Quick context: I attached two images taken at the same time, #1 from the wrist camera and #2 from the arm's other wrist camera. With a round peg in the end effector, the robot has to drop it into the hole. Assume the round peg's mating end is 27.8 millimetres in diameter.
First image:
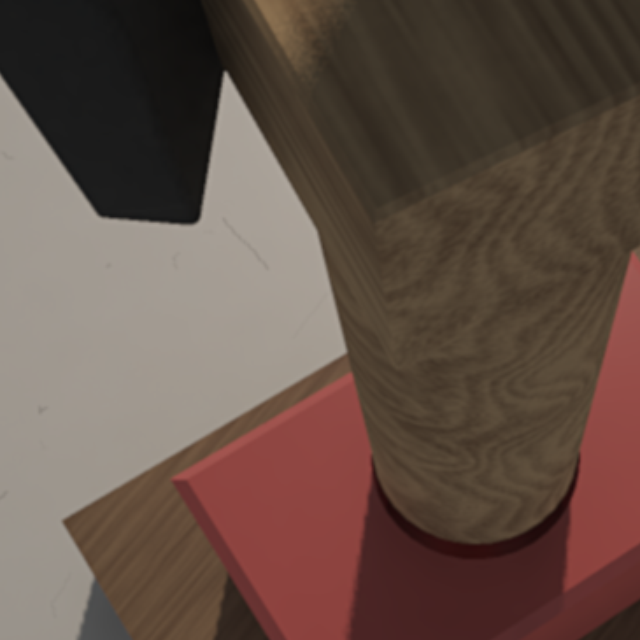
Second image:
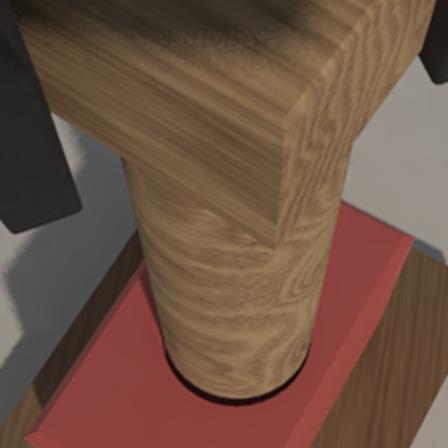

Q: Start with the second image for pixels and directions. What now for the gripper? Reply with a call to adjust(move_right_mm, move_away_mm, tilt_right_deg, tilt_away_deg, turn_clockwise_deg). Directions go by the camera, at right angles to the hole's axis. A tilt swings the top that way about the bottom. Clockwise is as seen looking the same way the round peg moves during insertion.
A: adjust(-0.2, 0.3, 0, 0, 0)
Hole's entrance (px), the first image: [476, 457]
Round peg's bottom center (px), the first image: [475, 443]
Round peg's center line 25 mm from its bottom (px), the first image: [476, 379]
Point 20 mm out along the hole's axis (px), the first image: [476, 411]
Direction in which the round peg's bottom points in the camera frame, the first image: [-0.05, 0.26, 0.96]
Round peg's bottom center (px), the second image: [237, 326]
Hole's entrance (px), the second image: [236, 333]
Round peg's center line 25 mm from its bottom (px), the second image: [237, 276]
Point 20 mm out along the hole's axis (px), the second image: [236, 296]
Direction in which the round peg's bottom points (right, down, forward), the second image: [-0.04, 0.33, 0.94]
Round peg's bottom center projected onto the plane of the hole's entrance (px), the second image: [237, 335]
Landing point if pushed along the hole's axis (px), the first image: [475, 454]
